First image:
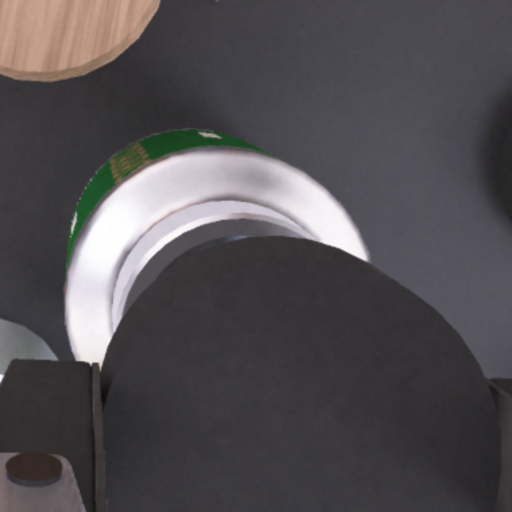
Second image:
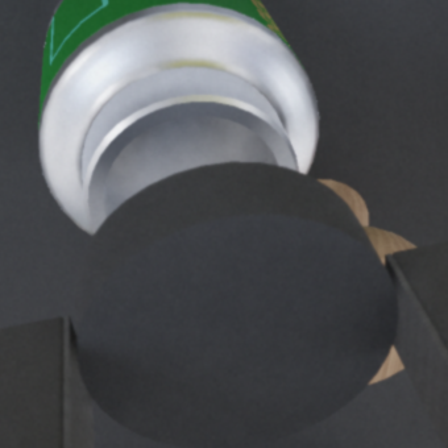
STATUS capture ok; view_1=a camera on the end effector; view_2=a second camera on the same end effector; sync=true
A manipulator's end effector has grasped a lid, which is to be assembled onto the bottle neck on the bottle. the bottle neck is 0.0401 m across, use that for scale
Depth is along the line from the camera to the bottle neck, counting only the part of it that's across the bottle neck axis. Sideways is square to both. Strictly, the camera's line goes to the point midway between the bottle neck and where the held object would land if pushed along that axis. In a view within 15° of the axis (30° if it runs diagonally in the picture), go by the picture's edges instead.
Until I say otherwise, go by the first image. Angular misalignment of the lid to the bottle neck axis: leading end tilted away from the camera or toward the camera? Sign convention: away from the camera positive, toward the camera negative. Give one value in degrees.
0.3
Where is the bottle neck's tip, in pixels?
(239, 336)
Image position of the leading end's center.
(271, 409)
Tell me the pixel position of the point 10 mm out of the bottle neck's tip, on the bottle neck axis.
(252, 360)
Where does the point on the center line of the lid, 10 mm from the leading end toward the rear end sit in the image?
(292, 446)
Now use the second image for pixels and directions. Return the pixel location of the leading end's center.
(222, 285)
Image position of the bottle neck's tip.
(193, 196)
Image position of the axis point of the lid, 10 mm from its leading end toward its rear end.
(235, 332)
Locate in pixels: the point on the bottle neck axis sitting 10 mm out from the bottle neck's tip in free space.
(201, 228)
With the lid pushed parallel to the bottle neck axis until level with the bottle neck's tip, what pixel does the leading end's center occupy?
(198, 192)
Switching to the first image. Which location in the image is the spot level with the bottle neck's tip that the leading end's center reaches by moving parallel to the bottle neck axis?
(233, 339)
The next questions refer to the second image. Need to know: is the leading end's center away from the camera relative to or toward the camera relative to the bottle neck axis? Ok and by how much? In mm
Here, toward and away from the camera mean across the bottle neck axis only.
toward, 0.4 mm
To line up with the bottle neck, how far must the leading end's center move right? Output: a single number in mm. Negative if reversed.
-1.1
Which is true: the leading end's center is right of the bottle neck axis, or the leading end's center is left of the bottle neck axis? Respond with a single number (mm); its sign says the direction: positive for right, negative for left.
1.1
